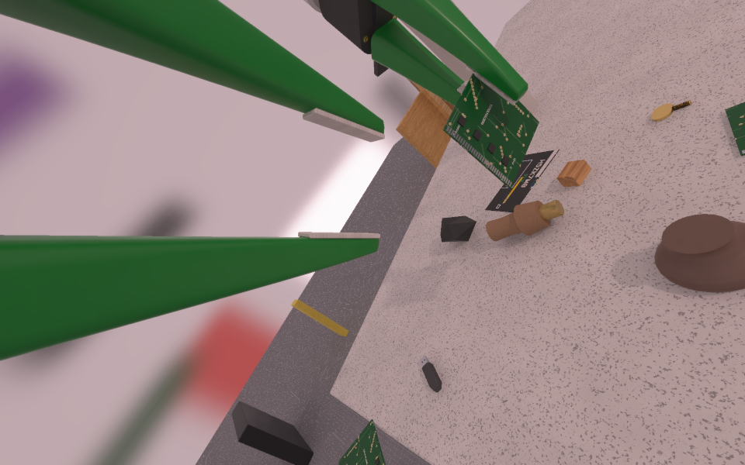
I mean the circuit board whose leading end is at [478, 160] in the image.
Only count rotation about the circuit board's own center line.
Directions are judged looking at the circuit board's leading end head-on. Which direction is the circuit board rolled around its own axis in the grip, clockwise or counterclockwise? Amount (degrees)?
28 deg clockwise
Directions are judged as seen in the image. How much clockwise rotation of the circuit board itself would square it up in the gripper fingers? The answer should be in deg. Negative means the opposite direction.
-28
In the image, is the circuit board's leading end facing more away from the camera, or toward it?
toward
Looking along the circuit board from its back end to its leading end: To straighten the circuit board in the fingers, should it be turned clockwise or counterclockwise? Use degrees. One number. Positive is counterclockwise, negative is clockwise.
-28
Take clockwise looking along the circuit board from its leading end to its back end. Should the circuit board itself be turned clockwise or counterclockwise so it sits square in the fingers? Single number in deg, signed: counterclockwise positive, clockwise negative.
28
